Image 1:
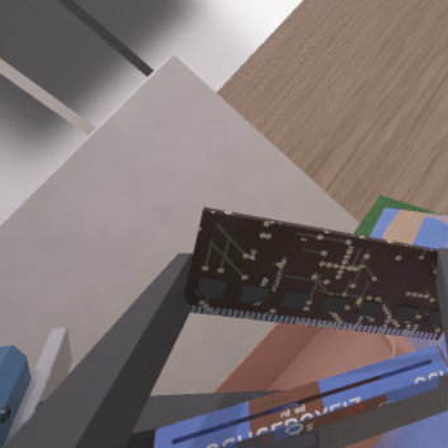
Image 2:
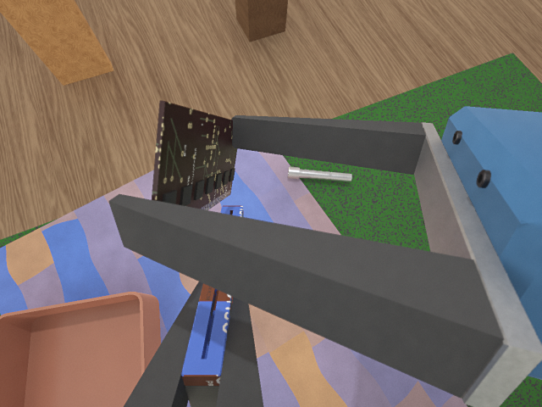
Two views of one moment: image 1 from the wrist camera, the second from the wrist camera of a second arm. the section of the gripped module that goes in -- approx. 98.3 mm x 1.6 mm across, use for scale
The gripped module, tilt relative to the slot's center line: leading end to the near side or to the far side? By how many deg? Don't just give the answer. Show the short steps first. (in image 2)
If it were straight, the gripped module would be seen about 57° from end-on
It's seen about 73° from end-on
Its rear end leans 73 - 57 = 16° to the far side, so its leading end points to the near side
Answer: near side, 16 degrees
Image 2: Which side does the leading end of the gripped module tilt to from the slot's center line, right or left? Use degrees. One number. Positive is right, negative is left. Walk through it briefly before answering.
Leading end at (203, 212)
30 mm back along its center line: (211, 149)
If it were straight, that would be at (195, 154)
The difference has a component of 16.2 px right
At about 2.33 px/mm, that's 16.2 / 2.33 = 7.0 mm
Its rear end leans asin(7.0 / 30) = 13° that way, so its leading end points left
Answer: -13
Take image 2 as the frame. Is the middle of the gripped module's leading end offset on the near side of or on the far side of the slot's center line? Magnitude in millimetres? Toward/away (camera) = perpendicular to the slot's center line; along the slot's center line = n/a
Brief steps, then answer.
Image 2: leading end at (203, 212), slot at (221, 264)
Image 1: leading end at (320, 325), slot at (312, 398)
Let g be the gap along the axis, d the offset away from image 2's camera, and s the offset to the right in image 2
s ≈ -6.0 mm
In image 2 it looks 25.1 mm out along the axis: 0.73 g + 0.69 d + 0.02 s = 25.1
In image 1 it looks 5.6 mm across the axis (right is positive): 0.95 d + 0.31 s = 5.6
Solving: g = 27.1 mm, d = 7.9 mm
Answer: far side, 7.9 mm
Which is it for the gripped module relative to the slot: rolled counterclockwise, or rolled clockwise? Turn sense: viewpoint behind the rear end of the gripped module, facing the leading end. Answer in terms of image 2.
clockwise
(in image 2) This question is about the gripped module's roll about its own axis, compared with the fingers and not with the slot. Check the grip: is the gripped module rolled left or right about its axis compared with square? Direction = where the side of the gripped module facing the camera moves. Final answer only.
right
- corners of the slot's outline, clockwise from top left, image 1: (178, 437), (426, 360), (428, 364), (178, 443)
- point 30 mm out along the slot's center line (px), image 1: (306, 341)
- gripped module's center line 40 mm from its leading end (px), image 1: (354, 247)
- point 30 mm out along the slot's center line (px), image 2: (216, 215)
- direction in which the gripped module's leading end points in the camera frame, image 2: [-0.17, 0.96, 0.23]
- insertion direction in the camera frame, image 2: [-0.01, 0.84, 0.54]
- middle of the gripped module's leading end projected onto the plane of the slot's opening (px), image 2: (208, 255)
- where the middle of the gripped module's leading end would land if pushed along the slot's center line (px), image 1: (324, 376)
